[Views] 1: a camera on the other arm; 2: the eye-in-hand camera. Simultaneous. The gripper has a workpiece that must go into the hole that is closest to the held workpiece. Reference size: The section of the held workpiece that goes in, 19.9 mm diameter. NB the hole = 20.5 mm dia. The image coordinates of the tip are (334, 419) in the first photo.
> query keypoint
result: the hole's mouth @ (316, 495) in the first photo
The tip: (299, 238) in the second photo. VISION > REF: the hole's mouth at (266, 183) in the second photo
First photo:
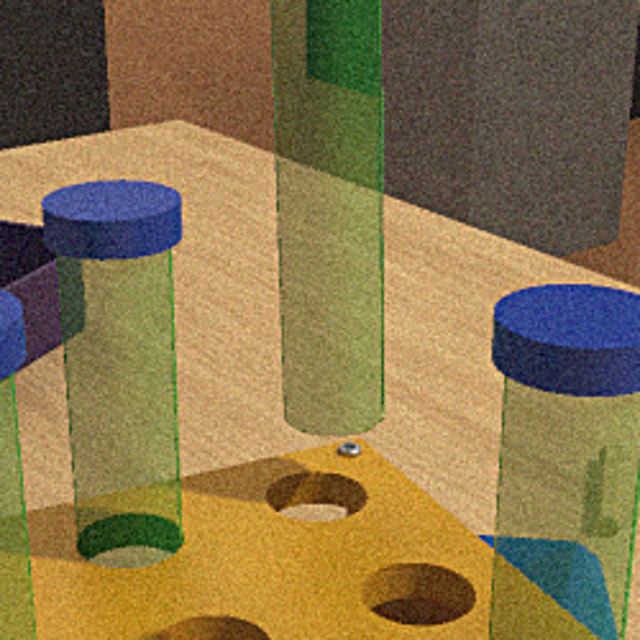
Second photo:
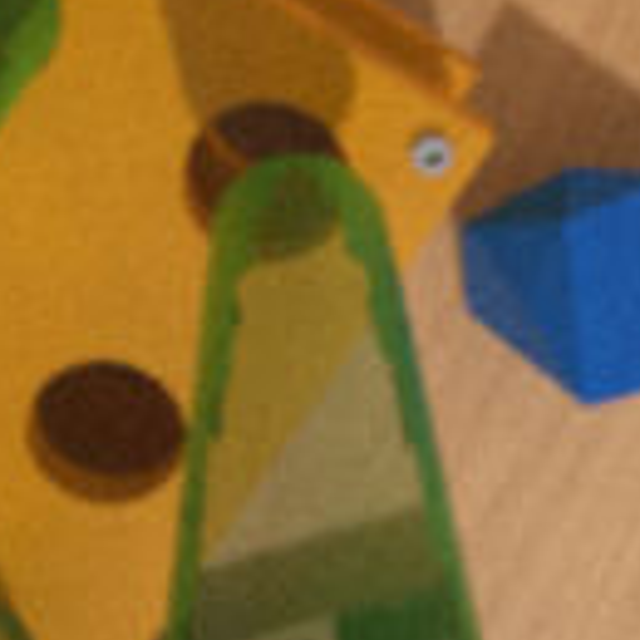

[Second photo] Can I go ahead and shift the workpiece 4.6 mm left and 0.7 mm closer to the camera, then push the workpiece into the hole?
No. Swing the workpiece's tail end 2.3° left and 3.9° farther from the camera, pivoting on its tip. Then make that move, and push it straight in.
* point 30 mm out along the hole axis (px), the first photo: (317, 357)
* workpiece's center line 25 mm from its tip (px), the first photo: (331, 298)
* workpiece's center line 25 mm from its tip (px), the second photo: (303, 312)
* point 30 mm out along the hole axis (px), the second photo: (252, 275)
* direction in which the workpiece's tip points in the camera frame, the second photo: [-0.05, -0.30, 0.95]
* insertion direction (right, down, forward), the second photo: [0.00, -0.35, 0.94]
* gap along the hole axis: 15.4 mm
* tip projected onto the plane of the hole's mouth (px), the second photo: (304, 193)
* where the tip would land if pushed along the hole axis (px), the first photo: (333, 488)
